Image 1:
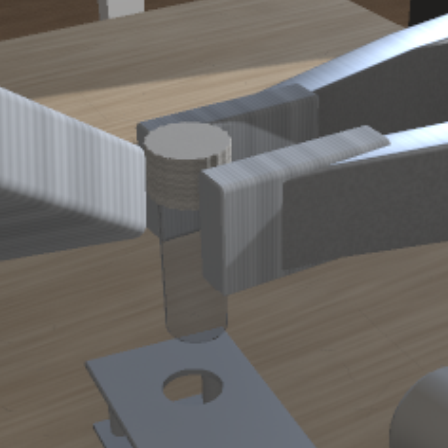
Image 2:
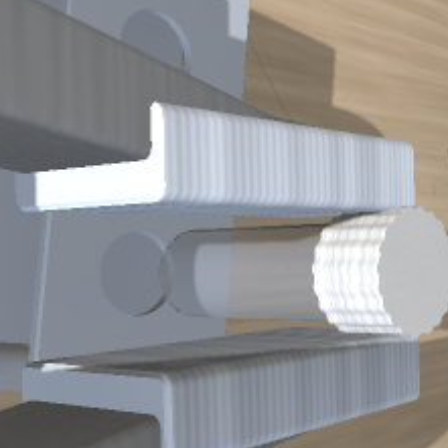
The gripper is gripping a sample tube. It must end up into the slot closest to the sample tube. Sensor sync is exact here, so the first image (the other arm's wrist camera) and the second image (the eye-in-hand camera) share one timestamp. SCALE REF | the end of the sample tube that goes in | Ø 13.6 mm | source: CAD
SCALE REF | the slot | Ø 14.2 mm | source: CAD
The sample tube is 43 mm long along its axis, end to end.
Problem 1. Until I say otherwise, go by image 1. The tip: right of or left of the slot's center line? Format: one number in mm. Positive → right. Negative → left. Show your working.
Tip at (196, 327), slot at (192, 386)
Gap along the axis ≈ 15.5 mm
Pushed straight in, it lands at (199, 384)
Its miss has a component of 7.0 px right
Scale that way ≈ 4.34 px/mm
Offset = 7.0 / 4.34 = 1.6 mm
So: 1.6

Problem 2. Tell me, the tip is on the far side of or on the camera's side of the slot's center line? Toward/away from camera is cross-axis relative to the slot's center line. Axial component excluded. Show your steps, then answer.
Image 1: tip at (196, 327), slot at (192, 386)
Image 2: tip at (193, 273), slot at (139, 273)
Let g be the gap along the axis, d the offset away from image 1's camera, and s the offset to the right in image 1
s ≈ 1.6 mm
In image 1 it looks 12.9 mm out along the axis: 0.8 g + 0.6 d = 12.9
In image 2 it looks 0.0 mm across the axis (down is positive): 0.9 d - 0.44 s = 0.0
Solving: g = 15.5 mm, d = 0.8 mm
So: far side
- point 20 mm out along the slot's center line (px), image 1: (188, 312)
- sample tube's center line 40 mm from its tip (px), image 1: (188, 156)
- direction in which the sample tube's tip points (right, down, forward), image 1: [-0.01, 0.73, 0.68]
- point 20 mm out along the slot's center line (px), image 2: (222, 272)
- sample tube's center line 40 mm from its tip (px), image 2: (398, 271)
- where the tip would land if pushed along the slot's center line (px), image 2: (129, 273)
